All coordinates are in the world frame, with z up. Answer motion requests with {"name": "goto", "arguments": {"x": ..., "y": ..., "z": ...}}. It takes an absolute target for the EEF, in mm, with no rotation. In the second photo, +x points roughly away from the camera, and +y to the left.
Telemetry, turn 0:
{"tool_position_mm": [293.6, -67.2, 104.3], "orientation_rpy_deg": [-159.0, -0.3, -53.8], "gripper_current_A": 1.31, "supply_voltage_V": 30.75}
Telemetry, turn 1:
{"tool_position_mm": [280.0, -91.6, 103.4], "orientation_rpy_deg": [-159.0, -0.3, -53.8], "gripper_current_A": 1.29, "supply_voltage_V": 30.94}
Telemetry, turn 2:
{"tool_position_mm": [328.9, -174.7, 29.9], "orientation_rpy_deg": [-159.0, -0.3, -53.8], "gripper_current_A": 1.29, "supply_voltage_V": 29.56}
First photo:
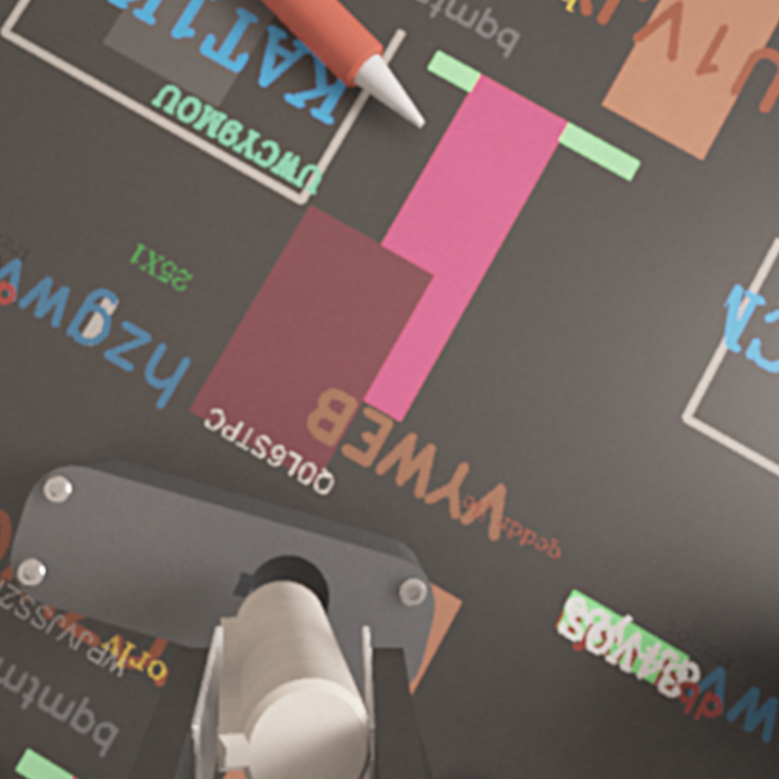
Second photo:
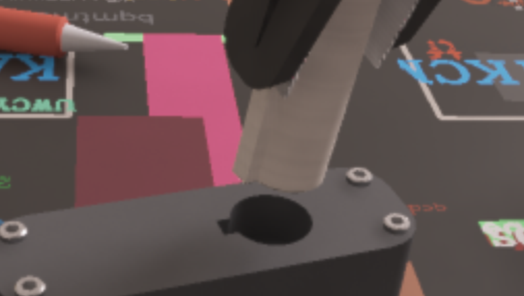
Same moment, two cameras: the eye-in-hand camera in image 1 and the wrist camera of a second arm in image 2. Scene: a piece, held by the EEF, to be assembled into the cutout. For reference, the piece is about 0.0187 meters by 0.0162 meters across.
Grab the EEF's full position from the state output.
[328.9, -174.7, 29.9]
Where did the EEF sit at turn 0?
[293.6, -67.2, 104.3]
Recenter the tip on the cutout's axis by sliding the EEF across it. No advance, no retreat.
{"name": "goto", "arguments": {"x": 330.6, "y": -174.2, "z": 29.9}}
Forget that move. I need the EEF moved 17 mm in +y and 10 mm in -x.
{"name": "goto", "arguments": {"x": 318.9, "y": -157.7, "z": 29.9}}
